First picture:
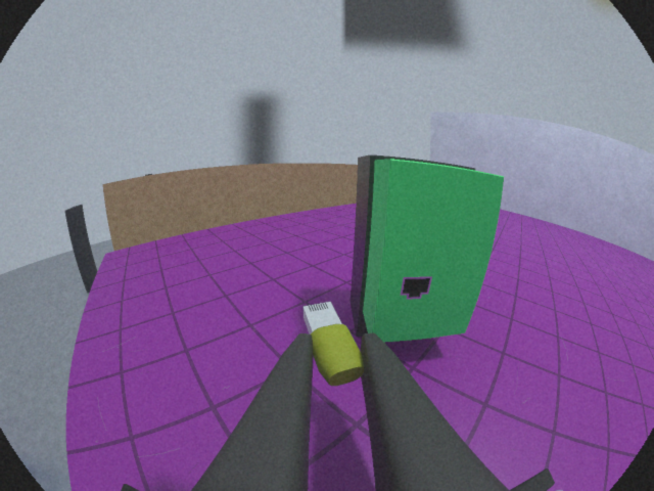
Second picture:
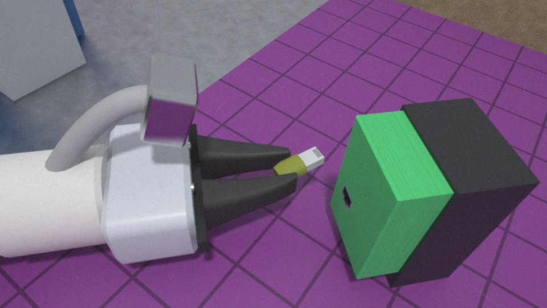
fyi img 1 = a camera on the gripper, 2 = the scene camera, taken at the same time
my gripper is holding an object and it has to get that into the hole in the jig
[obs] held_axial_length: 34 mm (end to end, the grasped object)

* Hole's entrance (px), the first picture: [416, 285]
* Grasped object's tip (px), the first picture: [316, 309]
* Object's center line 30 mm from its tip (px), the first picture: [342, 366]
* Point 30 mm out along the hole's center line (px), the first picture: [444, 329]
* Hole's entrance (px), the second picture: [346, 197]
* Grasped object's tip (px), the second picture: [319, 154]
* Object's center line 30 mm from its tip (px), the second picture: [282, 173]
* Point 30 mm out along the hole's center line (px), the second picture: [299, 203]
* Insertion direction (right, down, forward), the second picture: [0.98, -0.12, 0.17]
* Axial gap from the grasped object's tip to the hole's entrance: 3.4 mm
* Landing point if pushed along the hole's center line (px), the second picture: [324, 154]
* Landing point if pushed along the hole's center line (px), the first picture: [317, 304]
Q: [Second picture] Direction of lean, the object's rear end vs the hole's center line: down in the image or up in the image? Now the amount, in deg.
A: Down, 18.5°
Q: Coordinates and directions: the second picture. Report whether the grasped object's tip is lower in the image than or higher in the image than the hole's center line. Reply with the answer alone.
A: Higher
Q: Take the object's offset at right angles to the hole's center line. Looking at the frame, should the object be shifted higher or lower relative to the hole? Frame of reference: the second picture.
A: Lower
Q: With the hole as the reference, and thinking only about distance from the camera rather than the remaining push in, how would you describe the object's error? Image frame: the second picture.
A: Further from the camera than the target
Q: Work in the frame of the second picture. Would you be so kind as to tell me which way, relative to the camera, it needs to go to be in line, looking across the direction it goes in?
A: Toward the camera
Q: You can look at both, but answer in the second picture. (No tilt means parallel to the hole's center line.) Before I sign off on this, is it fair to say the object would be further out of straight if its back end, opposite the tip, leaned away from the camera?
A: No
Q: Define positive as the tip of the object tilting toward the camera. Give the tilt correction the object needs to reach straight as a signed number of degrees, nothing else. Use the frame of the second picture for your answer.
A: 4.7
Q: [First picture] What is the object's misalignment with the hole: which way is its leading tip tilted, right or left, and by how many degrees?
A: Left, 14.0 degrees
